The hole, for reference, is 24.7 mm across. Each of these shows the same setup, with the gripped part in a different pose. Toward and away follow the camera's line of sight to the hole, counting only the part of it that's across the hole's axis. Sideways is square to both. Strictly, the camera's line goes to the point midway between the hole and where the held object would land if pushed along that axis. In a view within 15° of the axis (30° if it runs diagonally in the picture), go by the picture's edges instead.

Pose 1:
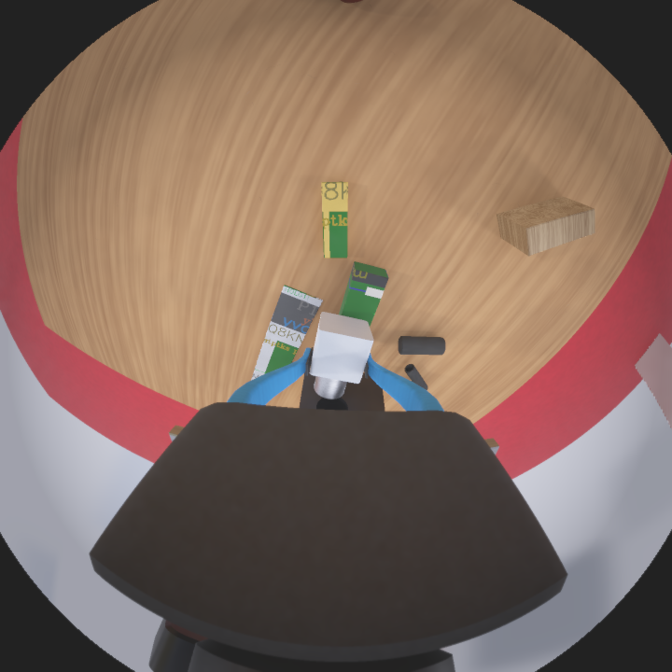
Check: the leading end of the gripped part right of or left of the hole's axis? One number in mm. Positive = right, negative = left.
-4

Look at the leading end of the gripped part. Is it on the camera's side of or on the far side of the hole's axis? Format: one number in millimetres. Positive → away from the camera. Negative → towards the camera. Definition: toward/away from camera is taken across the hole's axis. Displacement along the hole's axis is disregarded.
6

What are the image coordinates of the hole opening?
(332, 408)

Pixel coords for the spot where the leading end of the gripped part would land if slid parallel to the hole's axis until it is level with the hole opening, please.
(327, 401)

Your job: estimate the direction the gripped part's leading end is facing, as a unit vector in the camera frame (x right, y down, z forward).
[-0.22, 0.88, 0.43]

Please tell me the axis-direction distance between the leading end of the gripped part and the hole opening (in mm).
15 mm

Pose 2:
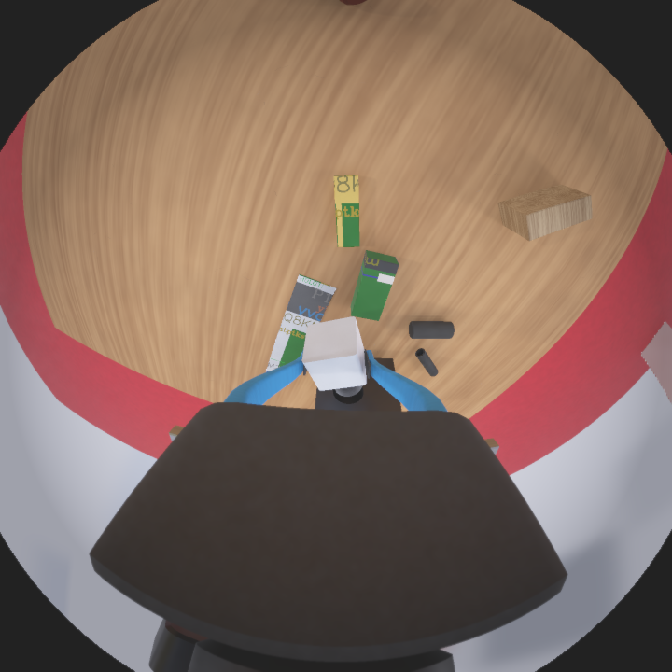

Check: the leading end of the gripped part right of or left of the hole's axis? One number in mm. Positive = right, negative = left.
0

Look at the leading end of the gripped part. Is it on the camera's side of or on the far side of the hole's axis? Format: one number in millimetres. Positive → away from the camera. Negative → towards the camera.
0

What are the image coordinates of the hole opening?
(348, 391)

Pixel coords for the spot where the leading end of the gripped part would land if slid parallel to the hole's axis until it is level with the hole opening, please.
(348, 391)

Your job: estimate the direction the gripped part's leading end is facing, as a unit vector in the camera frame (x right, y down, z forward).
[0.27, 0.67, 0.69]

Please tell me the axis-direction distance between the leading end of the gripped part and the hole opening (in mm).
9 mm

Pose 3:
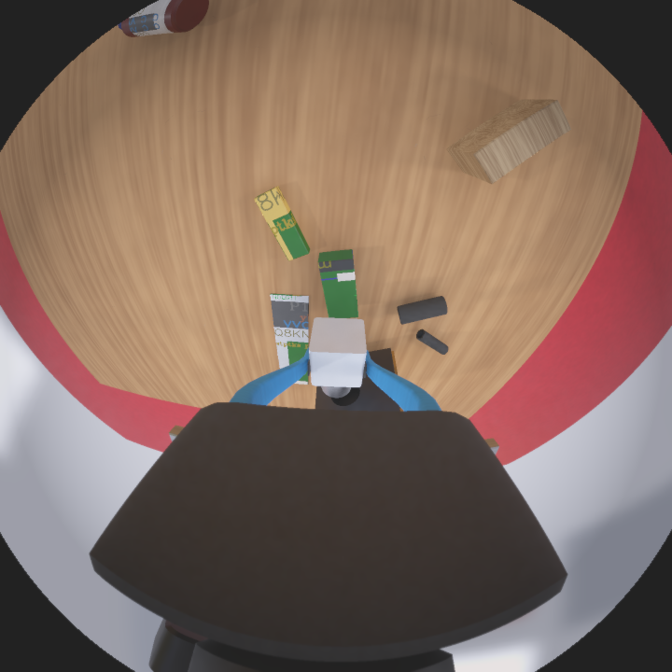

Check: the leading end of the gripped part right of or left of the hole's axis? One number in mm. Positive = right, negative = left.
-4

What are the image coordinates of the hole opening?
(345, 392)

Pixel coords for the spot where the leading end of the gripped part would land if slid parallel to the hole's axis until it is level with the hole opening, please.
(340, 394)

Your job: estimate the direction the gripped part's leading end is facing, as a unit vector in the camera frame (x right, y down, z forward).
[-0.02, 0.74, 0.67]

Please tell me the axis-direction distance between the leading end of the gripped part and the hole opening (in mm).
13 mm

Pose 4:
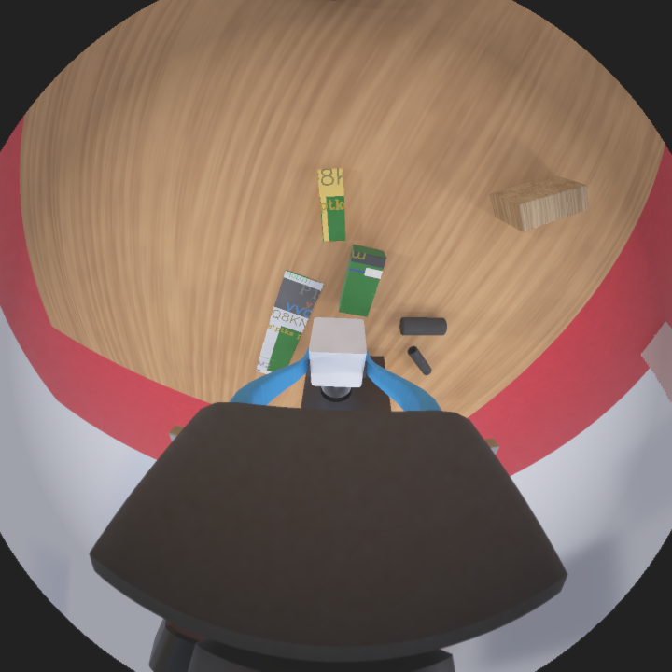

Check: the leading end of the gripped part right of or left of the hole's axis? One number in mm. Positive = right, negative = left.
0

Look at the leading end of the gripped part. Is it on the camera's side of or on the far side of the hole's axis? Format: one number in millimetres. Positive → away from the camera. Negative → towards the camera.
0

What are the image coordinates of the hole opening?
(336, 389)

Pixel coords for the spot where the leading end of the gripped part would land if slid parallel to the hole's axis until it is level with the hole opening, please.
(336, 389)

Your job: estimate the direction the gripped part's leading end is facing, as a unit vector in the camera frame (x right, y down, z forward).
[-0.02, 0.74, 0.67]

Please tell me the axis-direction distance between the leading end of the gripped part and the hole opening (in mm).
3 mm

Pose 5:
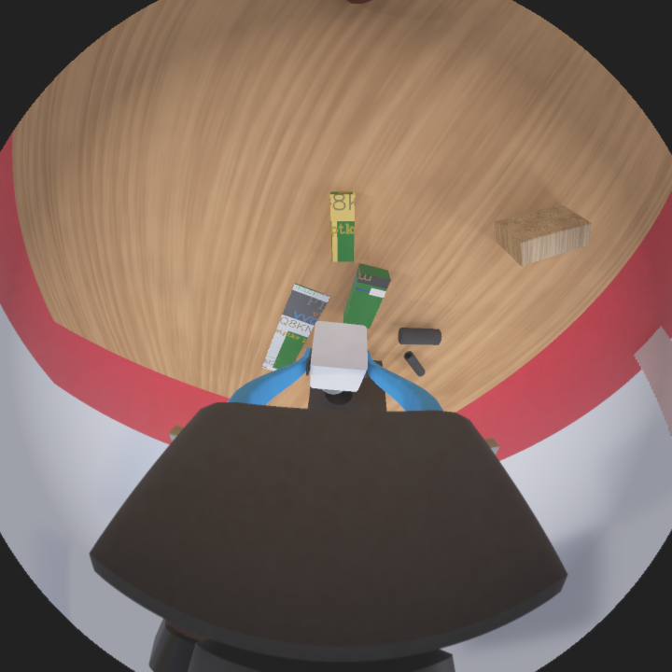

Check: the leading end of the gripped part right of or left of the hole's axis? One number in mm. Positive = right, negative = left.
-6

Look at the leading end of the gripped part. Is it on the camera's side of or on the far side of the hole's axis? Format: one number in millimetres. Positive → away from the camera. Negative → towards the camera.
-4

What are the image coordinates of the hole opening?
(338, 392)

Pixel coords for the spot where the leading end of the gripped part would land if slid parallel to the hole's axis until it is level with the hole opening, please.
(331, 395)

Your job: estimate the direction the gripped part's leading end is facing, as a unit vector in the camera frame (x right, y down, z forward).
[-0.10, 0.57, 0.82]

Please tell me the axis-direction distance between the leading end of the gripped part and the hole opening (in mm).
22 mm

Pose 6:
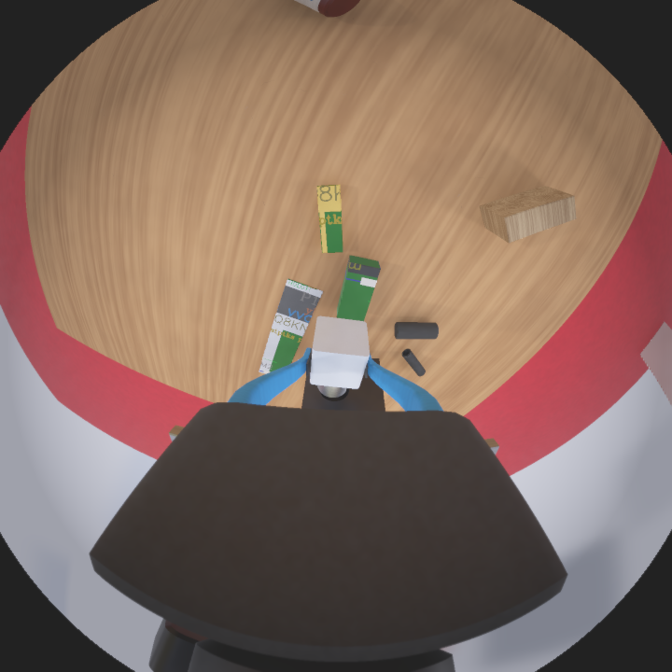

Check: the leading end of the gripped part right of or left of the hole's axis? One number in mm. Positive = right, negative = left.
-2

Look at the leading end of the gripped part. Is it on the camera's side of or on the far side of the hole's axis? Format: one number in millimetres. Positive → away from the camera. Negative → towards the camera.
-9

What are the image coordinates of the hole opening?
(334, 389)

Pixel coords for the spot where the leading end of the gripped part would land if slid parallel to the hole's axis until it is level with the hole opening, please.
(331, 397)

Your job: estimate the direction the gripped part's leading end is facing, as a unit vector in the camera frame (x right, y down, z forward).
[-0.12, 0.73, 0.67]

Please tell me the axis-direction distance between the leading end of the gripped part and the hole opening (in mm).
16 mm

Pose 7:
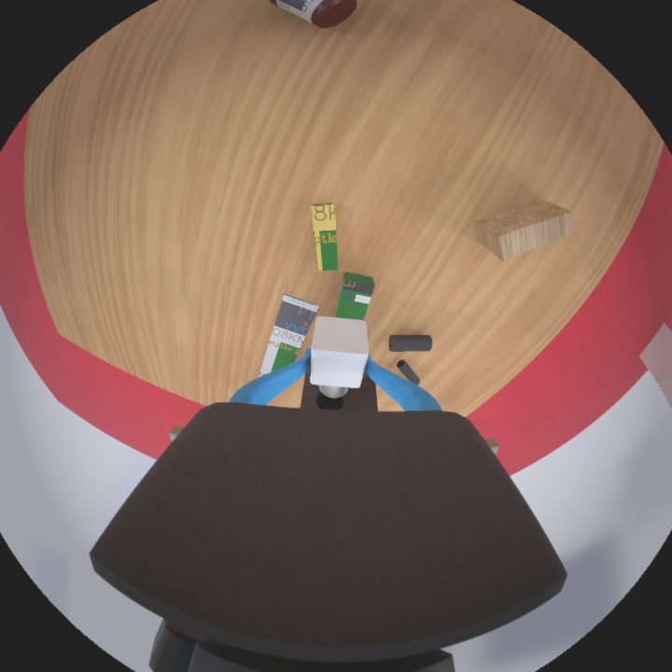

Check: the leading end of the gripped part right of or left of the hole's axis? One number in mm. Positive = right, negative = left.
2

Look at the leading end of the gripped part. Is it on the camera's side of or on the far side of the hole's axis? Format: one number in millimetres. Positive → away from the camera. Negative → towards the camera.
-6

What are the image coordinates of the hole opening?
(330, 400)

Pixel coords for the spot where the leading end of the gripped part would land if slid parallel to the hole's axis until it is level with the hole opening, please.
(332, 406)

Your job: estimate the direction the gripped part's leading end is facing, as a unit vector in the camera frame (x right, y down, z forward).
[-0.09, 0.75, 0.66]

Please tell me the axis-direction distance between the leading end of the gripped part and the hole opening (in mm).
29 mm

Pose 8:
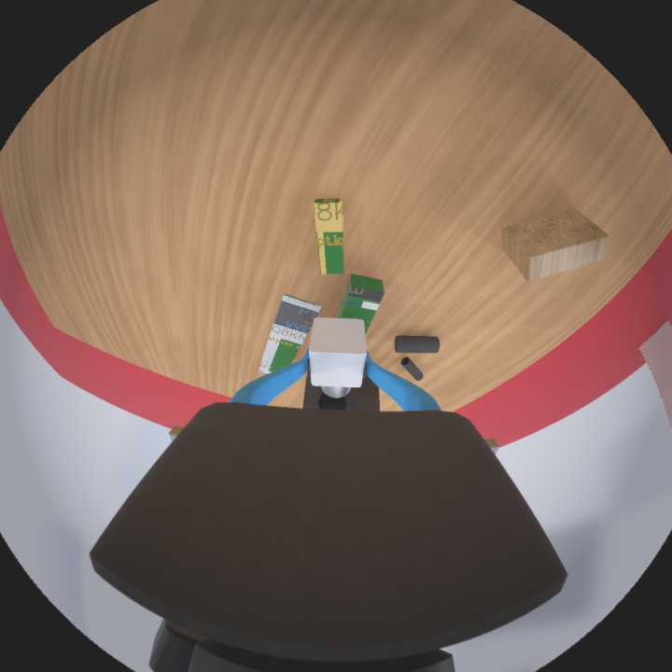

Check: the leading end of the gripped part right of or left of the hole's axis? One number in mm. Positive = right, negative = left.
2

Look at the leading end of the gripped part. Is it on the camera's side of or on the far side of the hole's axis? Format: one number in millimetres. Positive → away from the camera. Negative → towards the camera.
1

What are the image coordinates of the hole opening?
(332, 402)

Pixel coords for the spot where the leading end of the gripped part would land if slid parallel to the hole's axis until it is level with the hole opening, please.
(335, 401)

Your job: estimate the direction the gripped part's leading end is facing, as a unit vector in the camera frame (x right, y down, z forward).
[-0.02, 0.74, 0.67]

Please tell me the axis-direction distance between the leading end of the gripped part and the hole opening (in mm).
29 mm
